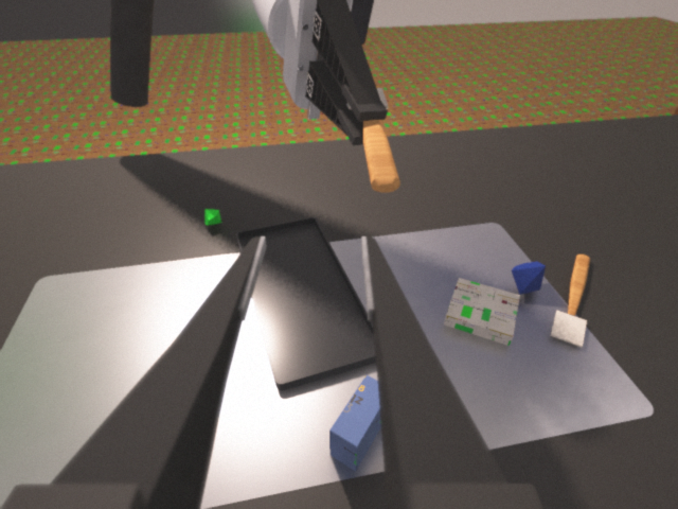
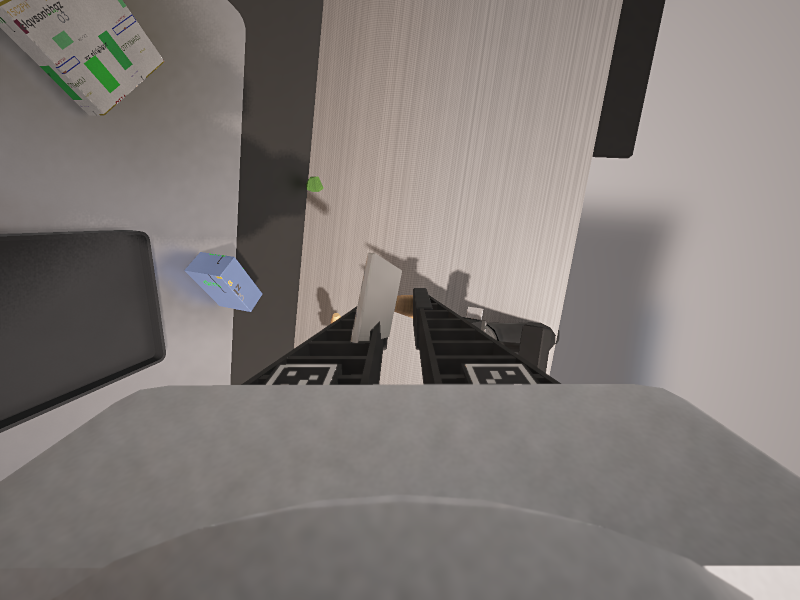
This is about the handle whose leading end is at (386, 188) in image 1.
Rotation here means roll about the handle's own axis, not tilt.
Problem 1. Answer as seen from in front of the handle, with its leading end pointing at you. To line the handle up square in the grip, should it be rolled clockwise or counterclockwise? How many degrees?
11.5° clockwise
